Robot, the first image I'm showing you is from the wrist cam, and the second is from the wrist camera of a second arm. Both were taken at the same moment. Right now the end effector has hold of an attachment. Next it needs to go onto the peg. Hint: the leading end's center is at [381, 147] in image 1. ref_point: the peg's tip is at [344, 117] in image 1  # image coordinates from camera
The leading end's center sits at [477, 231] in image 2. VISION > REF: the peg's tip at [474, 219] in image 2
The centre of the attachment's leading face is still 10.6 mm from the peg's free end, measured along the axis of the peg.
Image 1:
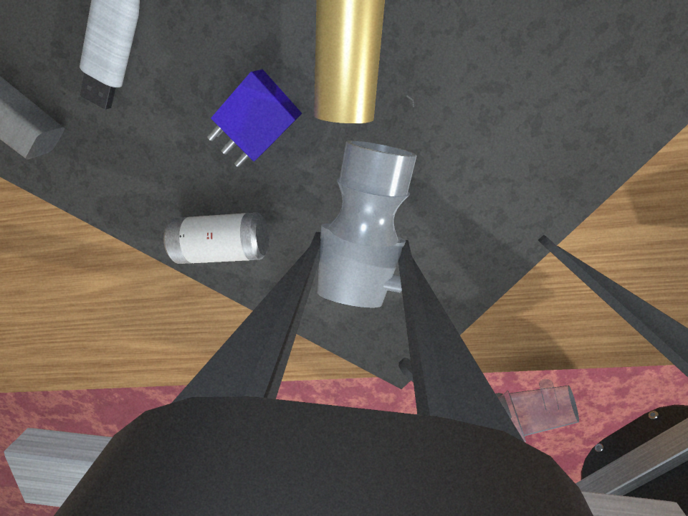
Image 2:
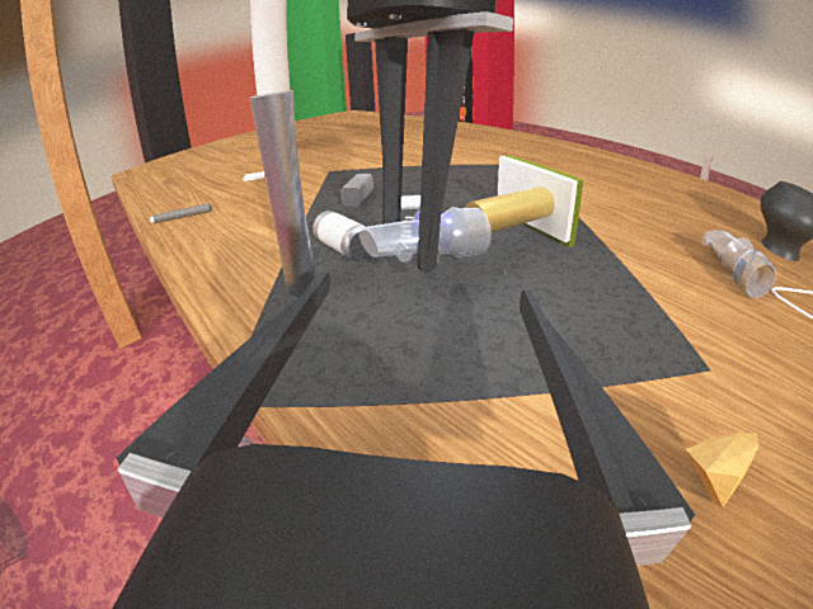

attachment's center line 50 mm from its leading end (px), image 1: [357, 260]
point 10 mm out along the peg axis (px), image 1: [342, 143]
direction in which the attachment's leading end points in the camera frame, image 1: [0.18, -0.91, -0.38]
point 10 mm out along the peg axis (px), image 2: [462, 222]
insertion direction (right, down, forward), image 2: [0.86, -0.31, 0.40]
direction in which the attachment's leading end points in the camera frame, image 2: [0.91, -0.16, 0.39]
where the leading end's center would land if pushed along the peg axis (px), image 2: [490, 227]
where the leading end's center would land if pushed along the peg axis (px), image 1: [384, 120]

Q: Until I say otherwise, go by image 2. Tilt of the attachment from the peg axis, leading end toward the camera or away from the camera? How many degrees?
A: toward, 2 degrees

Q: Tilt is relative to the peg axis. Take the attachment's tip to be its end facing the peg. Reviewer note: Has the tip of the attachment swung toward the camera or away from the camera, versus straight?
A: The tip has swung 2° toward the camera.

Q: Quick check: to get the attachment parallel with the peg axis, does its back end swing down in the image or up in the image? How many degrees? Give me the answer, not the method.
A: down, 9 degrees

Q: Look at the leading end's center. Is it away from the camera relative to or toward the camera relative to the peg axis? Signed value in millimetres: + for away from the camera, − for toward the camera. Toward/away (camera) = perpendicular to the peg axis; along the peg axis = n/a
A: -14

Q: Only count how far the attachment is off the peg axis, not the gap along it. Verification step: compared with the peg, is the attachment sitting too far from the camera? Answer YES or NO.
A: NO

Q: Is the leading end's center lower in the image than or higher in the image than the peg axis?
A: lower

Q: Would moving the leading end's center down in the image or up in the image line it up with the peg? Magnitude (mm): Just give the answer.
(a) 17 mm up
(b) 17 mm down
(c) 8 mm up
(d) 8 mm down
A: c

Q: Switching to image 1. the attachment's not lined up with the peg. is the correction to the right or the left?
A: to the left

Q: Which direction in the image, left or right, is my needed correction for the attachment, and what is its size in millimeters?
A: Left, 16 mm

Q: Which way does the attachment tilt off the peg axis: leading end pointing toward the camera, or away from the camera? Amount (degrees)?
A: away, 7 degrees

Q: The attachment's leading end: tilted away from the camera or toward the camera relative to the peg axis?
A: away

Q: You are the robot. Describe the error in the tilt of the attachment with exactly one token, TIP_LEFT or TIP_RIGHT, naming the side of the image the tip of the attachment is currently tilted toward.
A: TIP_RIGHT

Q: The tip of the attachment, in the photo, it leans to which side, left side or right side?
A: right
